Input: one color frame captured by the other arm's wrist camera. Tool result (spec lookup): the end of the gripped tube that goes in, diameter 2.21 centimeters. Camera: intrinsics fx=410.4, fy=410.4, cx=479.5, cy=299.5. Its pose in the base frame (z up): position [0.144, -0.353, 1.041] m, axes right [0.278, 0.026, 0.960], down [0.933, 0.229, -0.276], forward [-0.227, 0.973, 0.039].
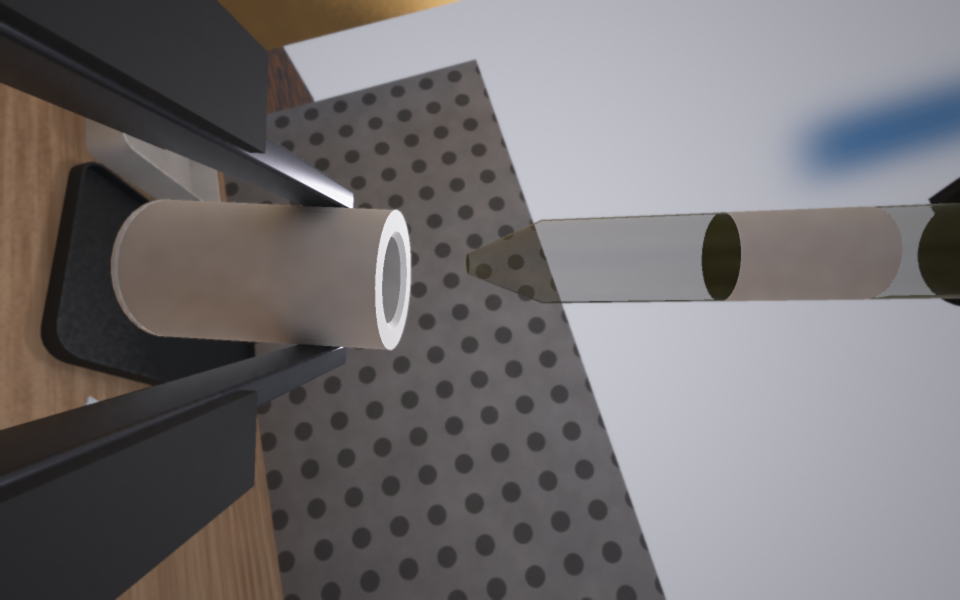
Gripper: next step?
Tilt the gripped tube's back end 4 deg down in the image and 5 deg farther from the camera, pivoting on its tip. Shift the gripped tube 5 mm down in the image and 5 mm closer to the camera. Then guide it straight in.

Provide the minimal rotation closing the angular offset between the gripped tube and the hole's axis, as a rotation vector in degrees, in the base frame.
[-6, 3, 2]

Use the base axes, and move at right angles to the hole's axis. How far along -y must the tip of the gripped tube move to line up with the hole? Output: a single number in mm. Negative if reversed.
3

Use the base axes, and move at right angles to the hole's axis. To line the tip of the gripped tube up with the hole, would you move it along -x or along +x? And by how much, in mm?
6 mm +x

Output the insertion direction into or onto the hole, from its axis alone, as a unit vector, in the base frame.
[-0.34, 0.00, -0.94]
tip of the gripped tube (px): (467, 263)
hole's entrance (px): (395, 280)
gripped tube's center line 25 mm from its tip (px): (561, 261)
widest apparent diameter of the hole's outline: 87 px
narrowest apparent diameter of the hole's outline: 21 px
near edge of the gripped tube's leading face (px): (466, 263)
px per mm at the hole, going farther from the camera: 0.9
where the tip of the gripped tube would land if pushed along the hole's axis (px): (401, 260)
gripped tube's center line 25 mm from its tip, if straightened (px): (560, 268)
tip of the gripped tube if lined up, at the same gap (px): (465, 284)
